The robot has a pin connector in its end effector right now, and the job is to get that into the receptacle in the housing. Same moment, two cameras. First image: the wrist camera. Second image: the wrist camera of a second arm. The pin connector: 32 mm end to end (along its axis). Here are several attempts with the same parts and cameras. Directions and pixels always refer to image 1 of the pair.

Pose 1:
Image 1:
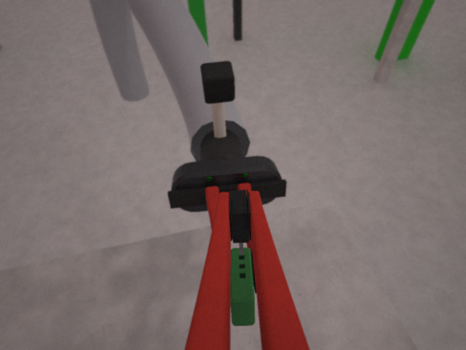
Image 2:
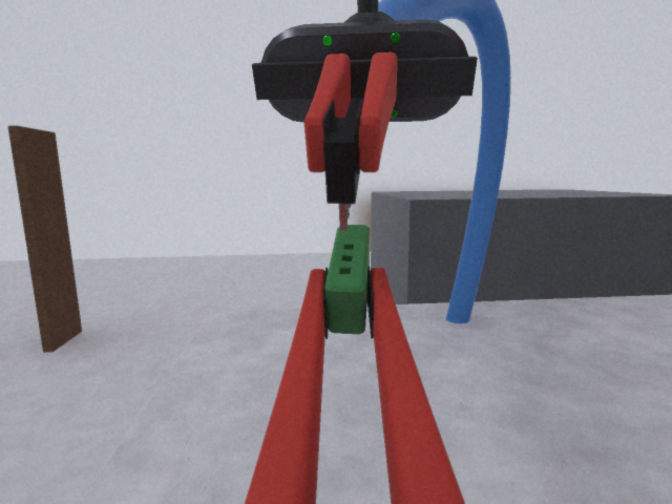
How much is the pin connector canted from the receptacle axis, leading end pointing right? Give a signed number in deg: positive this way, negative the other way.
0
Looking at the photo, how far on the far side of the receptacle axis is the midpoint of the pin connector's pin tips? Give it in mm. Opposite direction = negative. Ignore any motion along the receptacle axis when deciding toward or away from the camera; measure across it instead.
0.0
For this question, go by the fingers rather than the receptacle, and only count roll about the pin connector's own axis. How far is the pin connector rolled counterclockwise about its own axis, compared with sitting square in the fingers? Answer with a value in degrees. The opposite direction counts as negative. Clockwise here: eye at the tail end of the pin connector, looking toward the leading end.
0
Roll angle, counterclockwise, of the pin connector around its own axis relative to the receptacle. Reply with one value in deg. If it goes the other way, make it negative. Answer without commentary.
0
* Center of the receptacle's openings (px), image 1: (241, 265)

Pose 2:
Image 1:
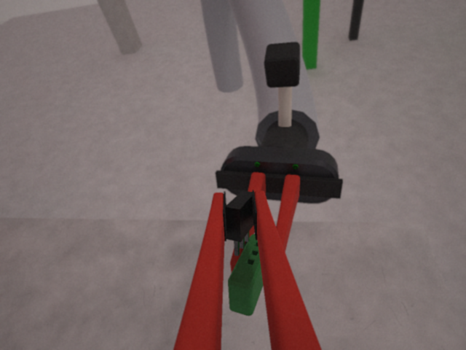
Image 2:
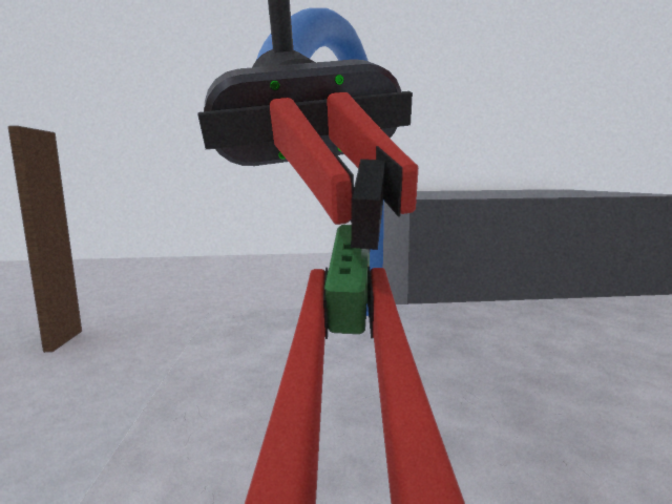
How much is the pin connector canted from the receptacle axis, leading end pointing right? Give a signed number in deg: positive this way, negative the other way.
0
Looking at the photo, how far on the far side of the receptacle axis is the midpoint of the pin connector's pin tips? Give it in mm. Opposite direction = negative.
+1.5
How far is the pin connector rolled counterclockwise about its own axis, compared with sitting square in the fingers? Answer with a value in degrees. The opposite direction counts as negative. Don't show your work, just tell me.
-24
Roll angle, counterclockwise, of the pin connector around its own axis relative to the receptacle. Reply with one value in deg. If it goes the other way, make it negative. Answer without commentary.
-3
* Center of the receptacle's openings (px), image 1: (254, 252)

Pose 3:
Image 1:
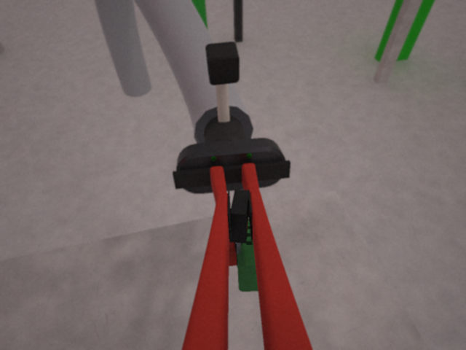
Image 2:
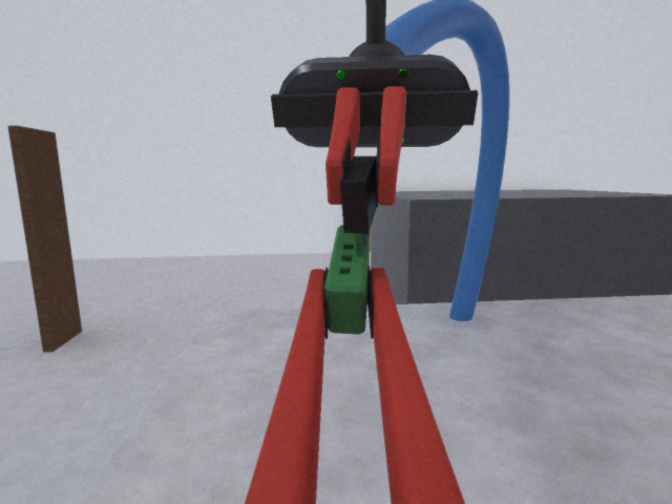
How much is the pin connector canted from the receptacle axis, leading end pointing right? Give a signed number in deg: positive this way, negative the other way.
-2
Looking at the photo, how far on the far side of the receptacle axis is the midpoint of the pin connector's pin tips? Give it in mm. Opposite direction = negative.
-9.6
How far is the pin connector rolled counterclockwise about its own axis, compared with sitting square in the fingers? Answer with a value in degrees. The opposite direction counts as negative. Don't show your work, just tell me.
-6
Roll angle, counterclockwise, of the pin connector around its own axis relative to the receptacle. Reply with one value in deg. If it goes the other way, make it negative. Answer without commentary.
-6
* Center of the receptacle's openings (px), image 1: (248, 234)

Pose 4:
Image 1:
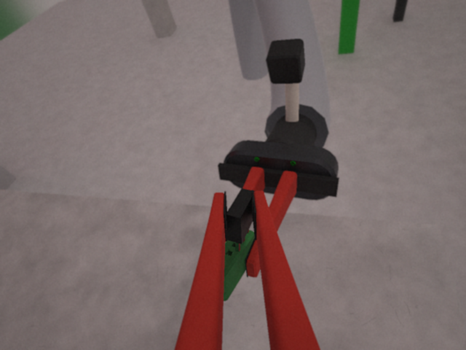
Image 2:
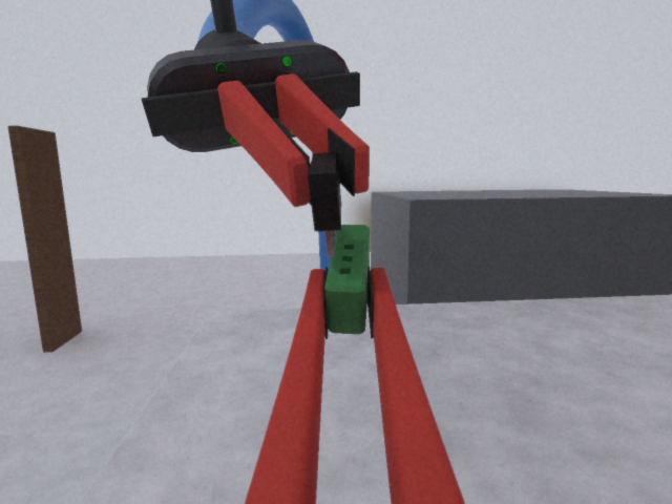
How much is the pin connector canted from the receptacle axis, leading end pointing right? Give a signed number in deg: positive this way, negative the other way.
0
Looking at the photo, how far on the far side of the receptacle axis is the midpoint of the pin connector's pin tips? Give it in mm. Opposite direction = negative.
-3.0
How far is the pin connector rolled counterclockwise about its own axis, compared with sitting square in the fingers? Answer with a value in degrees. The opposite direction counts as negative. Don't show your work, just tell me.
-23
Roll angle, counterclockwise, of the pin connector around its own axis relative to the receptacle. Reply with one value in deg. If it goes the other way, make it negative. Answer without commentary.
+6
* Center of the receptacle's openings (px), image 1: (235, 244)
